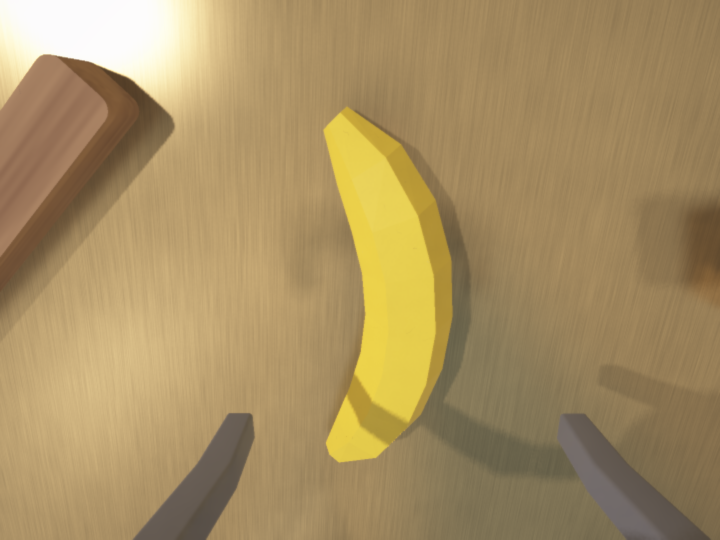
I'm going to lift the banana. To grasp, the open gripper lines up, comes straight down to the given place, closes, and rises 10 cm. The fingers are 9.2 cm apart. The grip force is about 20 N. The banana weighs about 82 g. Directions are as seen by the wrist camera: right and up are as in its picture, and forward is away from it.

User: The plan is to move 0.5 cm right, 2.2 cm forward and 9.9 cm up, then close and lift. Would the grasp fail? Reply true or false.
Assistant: true
